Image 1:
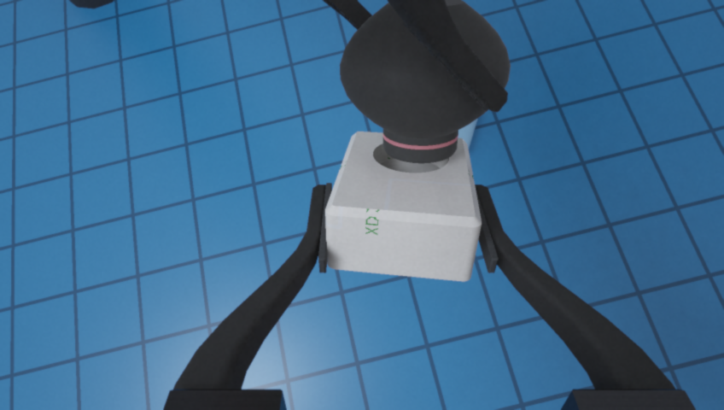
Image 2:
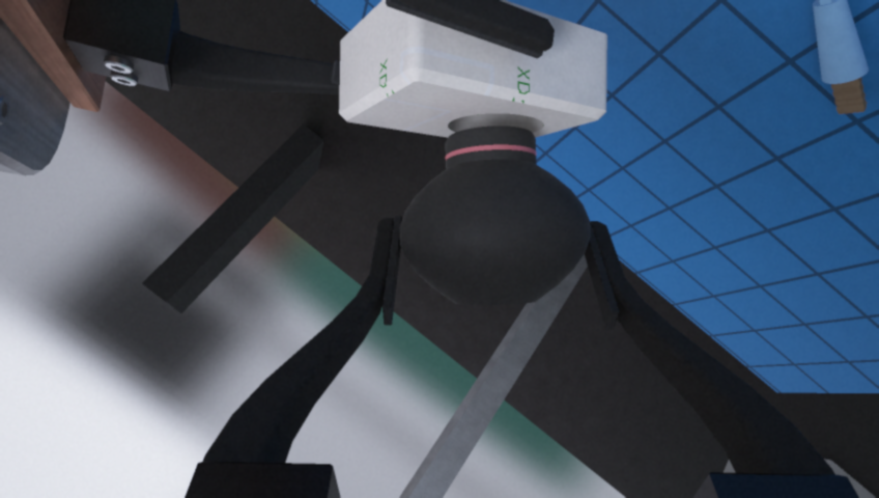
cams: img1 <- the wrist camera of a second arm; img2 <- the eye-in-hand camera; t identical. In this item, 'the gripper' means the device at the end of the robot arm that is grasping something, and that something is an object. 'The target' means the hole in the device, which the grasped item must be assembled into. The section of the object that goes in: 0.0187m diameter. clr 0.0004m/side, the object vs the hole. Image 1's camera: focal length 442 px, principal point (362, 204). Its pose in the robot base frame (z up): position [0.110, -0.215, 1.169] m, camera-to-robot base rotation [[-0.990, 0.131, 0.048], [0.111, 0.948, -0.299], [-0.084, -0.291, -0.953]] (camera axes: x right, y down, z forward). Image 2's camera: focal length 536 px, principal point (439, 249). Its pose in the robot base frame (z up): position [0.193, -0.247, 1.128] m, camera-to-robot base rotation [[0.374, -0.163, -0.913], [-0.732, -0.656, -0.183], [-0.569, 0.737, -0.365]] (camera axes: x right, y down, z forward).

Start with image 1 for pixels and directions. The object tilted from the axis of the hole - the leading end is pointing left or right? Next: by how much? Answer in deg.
right, 3°

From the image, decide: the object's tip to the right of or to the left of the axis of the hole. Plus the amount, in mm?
right, 2 mm

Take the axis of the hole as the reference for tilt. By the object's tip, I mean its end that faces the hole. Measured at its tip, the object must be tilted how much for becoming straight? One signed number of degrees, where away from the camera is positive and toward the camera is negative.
+2°

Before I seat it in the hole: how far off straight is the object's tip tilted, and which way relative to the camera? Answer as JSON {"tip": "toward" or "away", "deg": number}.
{"tip": "toward", "deg": 2}
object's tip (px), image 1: (419, 148)
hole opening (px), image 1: (410, 155)
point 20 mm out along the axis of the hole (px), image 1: (417, 77)
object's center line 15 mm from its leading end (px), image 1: (422, 90)
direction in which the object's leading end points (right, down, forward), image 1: [0.03, 0.86, 0.51]
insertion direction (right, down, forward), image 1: [-0.02, 0.84, 0.53]
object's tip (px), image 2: (489, 137)
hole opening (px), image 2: (495, 126)
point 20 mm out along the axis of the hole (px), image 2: (493, 224)
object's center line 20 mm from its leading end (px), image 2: (493, 233)
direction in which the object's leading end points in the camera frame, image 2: [-0.03, -1.00, 0.05]
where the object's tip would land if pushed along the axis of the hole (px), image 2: (490, 128)
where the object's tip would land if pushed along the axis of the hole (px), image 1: (418, 155)
